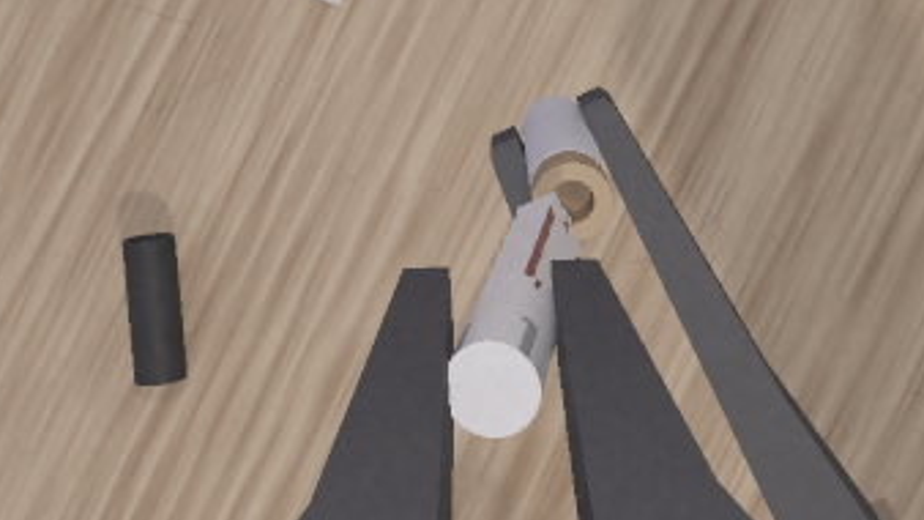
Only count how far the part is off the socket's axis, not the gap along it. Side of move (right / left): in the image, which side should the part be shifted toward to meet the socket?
Right

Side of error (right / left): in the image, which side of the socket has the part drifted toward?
Left

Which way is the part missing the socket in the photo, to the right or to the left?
It's missing it to the left.

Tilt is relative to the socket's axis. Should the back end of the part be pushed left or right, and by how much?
Right, 8°

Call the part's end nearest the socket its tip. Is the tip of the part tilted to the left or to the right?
The tip is tilted to the right.

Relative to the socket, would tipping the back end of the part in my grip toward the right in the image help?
Yes

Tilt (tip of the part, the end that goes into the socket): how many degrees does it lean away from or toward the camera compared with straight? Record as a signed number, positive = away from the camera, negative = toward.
3°

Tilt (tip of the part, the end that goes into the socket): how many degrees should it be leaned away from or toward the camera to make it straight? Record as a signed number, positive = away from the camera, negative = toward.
-3°
